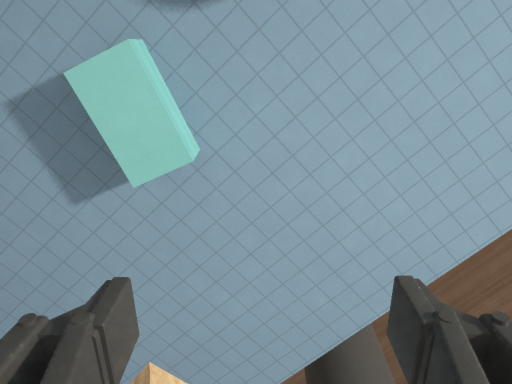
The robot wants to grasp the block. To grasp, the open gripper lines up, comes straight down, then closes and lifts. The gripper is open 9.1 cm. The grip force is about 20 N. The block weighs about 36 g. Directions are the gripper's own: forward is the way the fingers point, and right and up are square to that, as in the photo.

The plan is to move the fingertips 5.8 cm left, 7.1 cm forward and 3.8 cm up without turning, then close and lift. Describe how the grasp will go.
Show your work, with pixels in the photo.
Open fingertips: (53, 153) and (235, 151)
Their height above the table: 0.8 cm
Way in: clear.
The fingers overlap it by 1.3 cm from their tips.
Width at the pads: 3.9 cm
Once gripped, the pads press on it about 5° from head-on.
Weight: about 36 g
Center of mass: (137, 114), 2.0 cm horizontally from the middle of where it's gripped
The pads can hold that.
Answer: It's held firmly, and lifts cleanly.
